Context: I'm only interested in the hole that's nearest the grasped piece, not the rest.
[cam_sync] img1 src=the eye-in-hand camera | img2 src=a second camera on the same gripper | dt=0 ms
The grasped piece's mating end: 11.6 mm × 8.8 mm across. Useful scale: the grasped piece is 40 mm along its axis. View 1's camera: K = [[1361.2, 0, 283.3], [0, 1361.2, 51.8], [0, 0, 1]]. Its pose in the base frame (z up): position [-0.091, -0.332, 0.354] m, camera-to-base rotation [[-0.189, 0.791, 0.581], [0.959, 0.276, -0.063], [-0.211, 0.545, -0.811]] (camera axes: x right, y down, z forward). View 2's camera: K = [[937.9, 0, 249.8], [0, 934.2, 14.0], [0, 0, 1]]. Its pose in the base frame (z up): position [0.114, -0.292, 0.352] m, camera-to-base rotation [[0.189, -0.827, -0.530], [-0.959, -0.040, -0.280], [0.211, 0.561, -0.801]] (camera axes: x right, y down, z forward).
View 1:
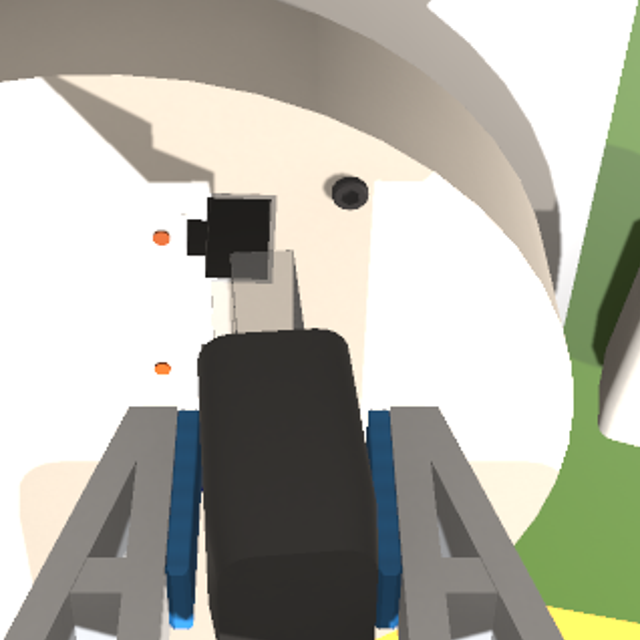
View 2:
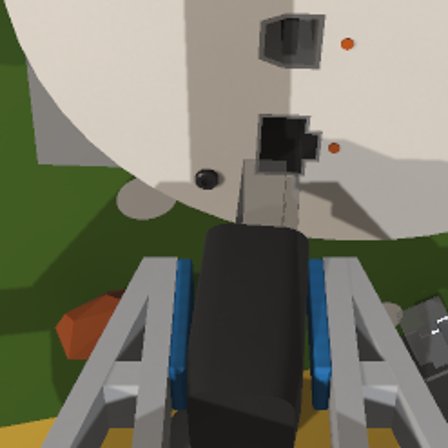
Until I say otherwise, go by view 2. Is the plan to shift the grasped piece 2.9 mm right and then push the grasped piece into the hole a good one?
Not yet. Swing the grasped piece's back end 5° right and 3° toward the camera, pivoting on its tip. Turn it 3° clockwise, as seen from its back end. Then make that move, and push it straight in.
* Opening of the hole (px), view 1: (237, 239)
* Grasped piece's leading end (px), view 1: (262, 291)
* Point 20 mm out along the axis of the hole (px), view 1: (232, 373)
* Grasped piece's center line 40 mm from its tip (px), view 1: (297, 614)
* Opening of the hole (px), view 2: (282, 145)
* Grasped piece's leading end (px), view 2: (264, 184)
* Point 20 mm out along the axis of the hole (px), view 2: (285, 238)
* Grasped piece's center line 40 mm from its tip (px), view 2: (240, 427)
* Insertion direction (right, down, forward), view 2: [0.00, -0.57, 0.82]
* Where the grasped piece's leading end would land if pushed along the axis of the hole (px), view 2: (264, 146)
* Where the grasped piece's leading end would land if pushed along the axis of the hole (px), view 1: (263, 237)
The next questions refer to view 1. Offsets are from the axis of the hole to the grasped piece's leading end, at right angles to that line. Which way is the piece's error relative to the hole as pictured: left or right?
Right
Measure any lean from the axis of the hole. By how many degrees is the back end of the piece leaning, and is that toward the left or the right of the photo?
5°, toward the right.
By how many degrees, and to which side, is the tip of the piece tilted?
5° to the left
